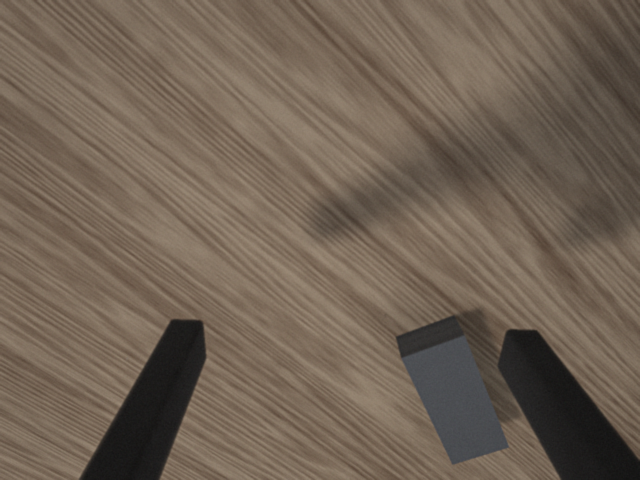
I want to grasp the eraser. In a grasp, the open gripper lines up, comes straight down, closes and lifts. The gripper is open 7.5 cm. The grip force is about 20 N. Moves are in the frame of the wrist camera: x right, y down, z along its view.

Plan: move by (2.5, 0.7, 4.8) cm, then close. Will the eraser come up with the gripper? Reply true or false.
false

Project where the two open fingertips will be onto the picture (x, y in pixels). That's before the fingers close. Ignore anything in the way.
(309, 326) and (513, 332)

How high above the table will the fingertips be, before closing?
0.5 cm

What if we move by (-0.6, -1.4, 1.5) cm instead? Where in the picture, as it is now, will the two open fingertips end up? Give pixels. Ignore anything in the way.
(198, 278) and (455, 286)
